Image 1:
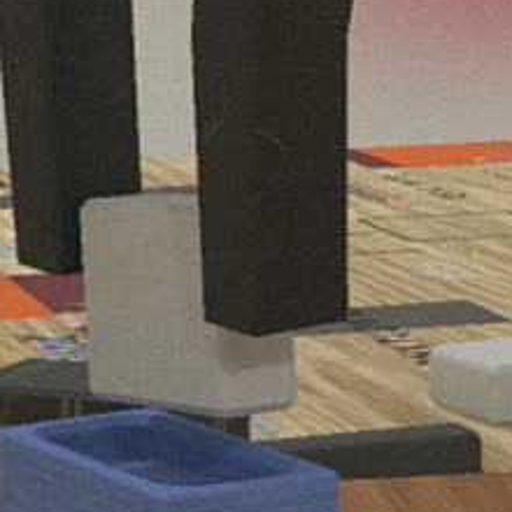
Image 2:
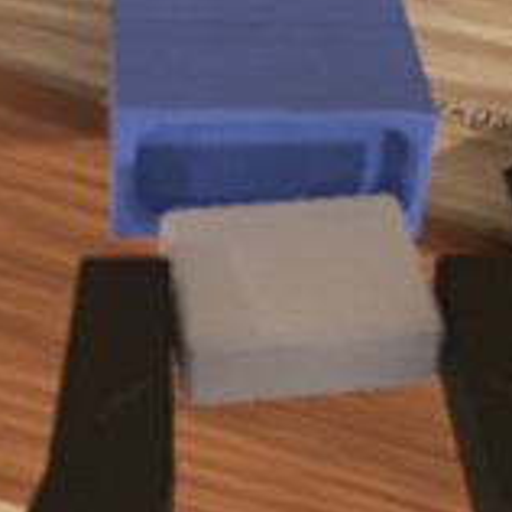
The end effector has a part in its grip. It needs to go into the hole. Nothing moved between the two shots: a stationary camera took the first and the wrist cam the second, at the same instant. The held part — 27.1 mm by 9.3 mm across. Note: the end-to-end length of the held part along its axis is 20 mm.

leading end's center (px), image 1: [191, 403]
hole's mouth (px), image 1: [160, 448]
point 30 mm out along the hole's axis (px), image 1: [155, 147]
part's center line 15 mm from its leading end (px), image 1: [182, 253]
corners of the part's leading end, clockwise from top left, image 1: [96, 398], [159, 390], [291, 409], [226, 418]
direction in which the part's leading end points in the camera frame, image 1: [0.06, 1.00, -0.02]
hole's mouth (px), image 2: [271, 178]
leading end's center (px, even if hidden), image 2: [277, 228]
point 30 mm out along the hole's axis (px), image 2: [302, 385]
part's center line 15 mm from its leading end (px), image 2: [304, 328]
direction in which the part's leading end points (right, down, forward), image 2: [-0.13, -0.49, 0.86]
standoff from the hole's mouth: 3.9 mm
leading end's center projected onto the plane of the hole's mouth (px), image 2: [274, 204]
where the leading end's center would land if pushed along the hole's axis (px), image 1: [192, 442]
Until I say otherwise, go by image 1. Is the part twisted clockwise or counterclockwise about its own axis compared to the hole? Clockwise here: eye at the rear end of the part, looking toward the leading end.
counterclockwise
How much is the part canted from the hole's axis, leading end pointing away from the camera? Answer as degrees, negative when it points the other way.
-4
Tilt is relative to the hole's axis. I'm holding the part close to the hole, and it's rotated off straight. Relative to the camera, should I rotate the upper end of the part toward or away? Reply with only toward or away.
toward
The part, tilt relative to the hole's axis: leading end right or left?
right
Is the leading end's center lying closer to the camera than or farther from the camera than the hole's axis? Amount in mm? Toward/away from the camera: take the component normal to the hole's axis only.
2.4 mm farther
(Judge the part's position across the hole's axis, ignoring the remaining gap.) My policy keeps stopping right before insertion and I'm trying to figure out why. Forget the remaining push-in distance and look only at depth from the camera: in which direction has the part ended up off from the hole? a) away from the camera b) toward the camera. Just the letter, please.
a
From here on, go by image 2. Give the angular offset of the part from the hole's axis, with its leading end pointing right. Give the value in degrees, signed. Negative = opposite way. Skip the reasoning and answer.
-5
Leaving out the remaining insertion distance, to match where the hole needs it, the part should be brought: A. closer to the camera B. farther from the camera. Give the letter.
A
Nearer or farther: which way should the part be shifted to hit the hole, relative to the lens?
Nearer
